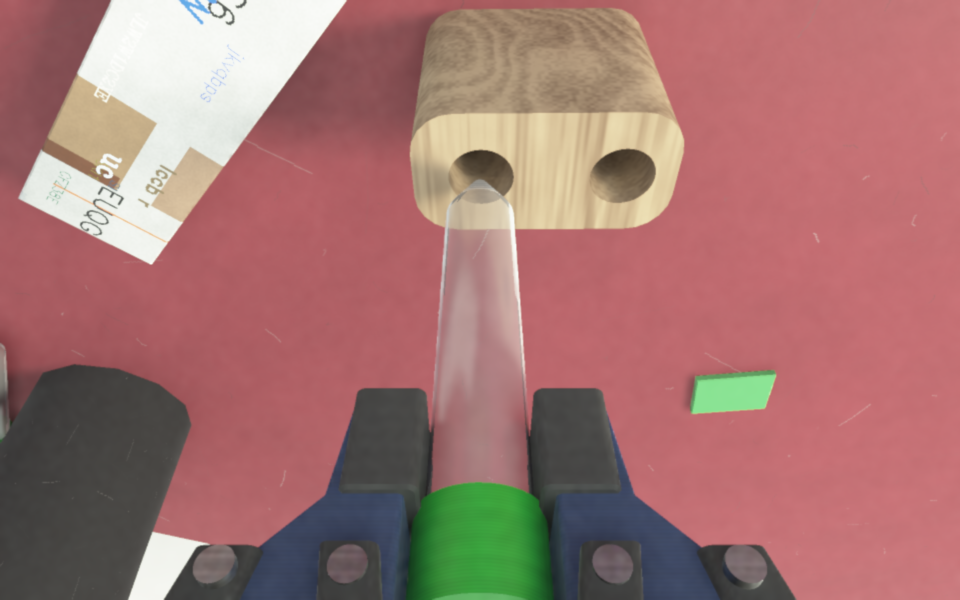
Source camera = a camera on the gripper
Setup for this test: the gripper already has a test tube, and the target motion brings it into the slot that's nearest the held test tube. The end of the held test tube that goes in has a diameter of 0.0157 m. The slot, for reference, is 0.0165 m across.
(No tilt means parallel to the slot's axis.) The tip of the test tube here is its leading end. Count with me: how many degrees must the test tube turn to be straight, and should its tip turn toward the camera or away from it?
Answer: 6 degrees, toward the camera.
